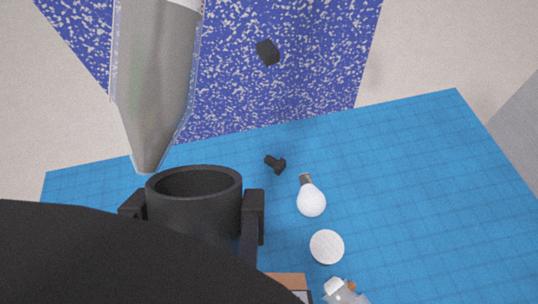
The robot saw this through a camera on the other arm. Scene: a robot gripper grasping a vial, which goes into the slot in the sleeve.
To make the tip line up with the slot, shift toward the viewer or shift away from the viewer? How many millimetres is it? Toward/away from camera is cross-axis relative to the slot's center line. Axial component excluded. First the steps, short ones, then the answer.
Tip at [146, 172], slot at [195, 178]
Gap along the axis ≈ 1.9 mm
Pushed straight in, it lands at [147, 177]
Its miss has a component of 5.6 px away from the viewer
Scale that way ≈ 0.99 px/mm
Offset = 5.6 / 0.99 = 5.7 mm
Answer: Toward, 5.7 mm

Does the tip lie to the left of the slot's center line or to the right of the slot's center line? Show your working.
Tip at [146, 172], slot at [195, 178]
Gap along the axis ≈ 1.9 mm
Pushed straight in, it lands at [147, 177]
Its miss has a component of 47.9 px to the left
Scale that way ≈ 3.01 px/mm
Offset = 47.9 / 3.01 = 15.9 mm
Answer: Left

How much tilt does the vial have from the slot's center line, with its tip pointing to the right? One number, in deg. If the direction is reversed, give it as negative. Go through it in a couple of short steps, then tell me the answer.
Tip at [146, 172]
50 mm back along its center line: [160, 22]
If it were straight, that would be at [129, 16]
The difference has a component of 29.9 px to the right
At about 3.51 px/mm, that's 29.9 / 3.51 = 8.5 mm
Its tail end leans asin(8.5 / 50) = 10° that way, so its tip points to the left
Answer: -10
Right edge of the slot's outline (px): [233, 174]
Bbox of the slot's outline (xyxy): [153, 166, 234, 194]
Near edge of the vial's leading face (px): [146, 175]
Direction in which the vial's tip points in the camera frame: [-0.17, 0.97, 0.20]
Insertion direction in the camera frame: [-0.02, 0.96, 0.28]
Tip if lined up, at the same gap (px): [194, 173]
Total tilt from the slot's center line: 10 deg
